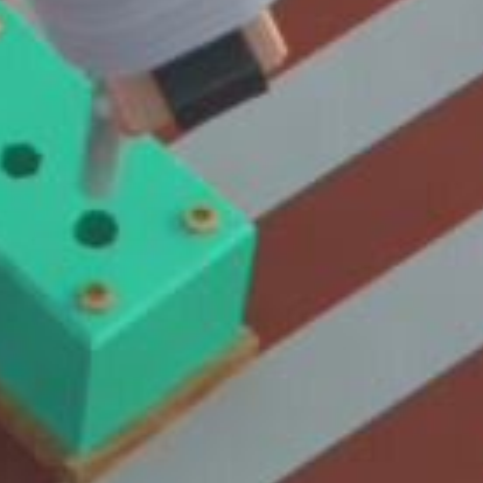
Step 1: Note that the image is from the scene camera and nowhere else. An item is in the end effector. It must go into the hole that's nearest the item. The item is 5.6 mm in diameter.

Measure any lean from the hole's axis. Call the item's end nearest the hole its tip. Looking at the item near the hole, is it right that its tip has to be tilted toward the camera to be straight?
Yes
